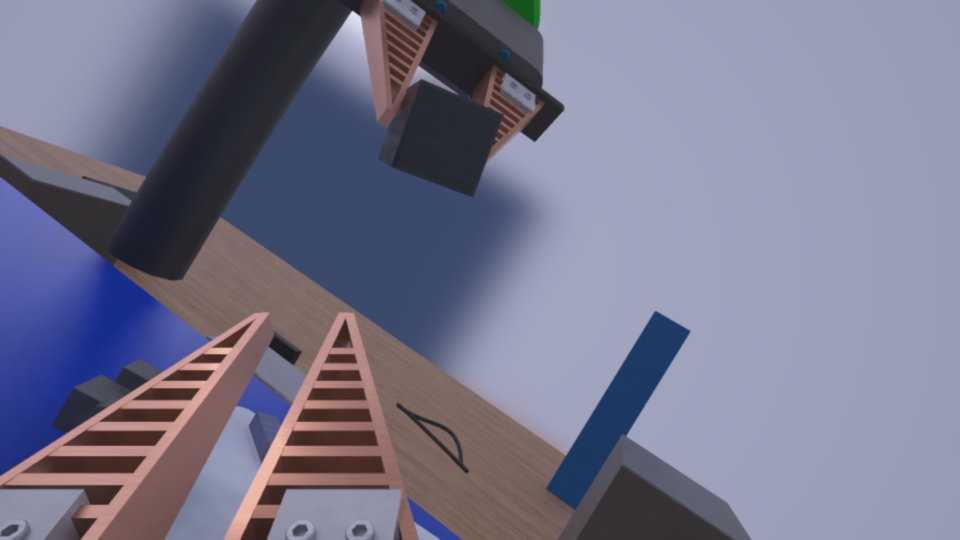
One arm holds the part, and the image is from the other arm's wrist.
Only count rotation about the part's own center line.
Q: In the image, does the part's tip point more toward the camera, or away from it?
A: Toward

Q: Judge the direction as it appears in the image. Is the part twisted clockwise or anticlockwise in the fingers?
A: Anticlockwise

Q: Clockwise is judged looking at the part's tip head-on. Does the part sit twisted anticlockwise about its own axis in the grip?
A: Yes

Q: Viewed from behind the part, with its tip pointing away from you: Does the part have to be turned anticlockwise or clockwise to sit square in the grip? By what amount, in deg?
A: Anticlockwise, 12.0°
